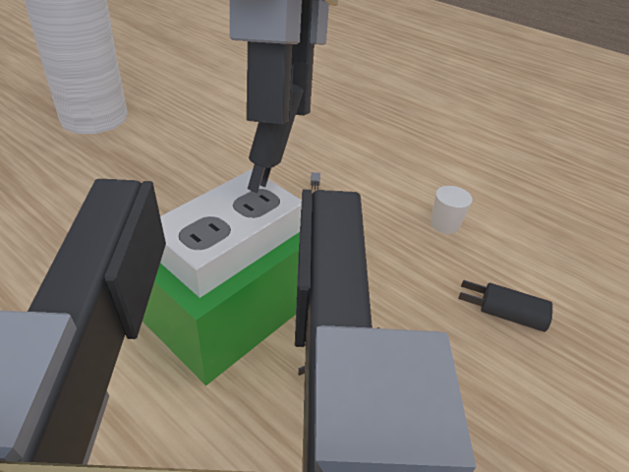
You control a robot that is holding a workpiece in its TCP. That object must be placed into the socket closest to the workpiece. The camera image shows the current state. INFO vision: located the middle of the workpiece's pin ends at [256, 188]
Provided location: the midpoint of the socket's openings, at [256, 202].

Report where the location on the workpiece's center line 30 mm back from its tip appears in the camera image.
[271, 139]
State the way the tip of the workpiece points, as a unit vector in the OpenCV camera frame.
[-0.31, 0.86, 0.41]
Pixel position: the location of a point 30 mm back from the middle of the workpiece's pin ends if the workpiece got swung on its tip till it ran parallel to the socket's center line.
[255, 143]
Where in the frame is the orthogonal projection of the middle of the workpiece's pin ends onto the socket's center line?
[256, 188]
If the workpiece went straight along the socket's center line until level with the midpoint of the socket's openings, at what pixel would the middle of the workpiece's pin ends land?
[256, 202]
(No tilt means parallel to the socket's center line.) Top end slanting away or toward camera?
away
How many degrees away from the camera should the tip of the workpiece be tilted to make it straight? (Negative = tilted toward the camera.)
15°
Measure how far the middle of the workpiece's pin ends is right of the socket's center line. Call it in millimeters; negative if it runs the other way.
0.1
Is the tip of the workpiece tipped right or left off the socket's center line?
Left
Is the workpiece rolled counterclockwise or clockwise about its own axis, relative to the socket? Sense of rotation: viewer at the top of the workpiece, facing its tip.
Counterclockwise
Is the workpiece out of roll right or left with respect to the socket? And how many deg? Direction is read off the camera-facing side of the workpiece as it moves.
Right, 23°
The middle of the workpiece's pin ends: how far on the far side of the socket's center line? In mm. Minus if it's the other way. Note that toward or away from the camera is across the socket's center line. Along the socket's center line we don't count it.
0.3
